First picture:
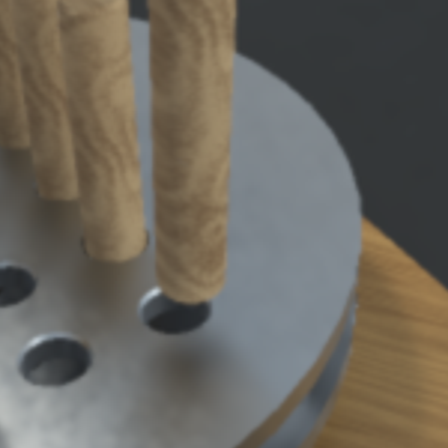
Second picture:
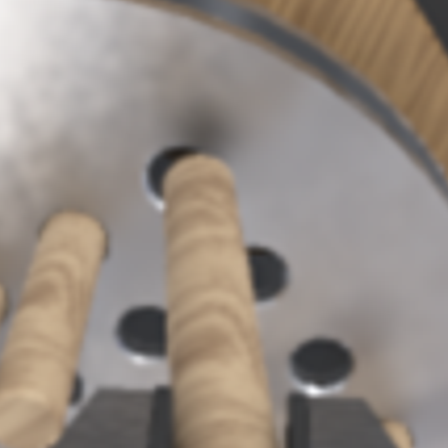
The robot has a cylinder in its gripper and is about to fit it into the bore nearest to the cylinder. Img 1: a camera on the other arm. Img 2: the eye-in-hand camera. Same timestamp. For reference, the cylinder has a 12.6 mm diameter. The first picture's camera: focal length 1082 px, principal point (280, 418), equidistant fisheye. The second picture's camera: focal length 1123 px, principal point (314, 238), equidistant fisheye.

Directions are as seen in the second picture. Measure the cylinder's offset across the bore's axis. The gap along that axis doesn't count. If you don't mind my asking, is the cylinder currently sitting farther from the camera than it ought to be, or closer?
closer
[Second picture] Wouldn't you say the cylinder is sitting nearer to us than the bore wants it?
Yes
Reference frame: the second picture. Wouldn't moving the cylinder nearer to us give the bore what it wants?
No
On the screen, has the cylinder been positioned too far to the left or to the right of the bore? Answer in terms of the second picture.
It has been positioned too far to the right.
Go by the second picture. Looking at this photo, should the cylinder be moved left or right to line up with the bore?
It should be moved left.
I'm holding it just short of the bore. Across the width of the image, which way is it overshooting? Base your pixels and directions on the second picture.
To the right.
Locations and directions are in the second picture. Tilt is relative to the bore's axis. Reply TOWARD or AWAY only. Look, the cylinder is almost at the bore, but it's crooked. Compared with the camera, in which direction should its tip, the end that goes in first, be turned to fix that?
TOWARD
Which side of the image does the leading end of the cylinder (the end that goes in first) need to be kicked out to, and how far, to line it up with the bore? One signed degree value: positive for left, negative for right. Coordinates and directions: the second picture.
-5°
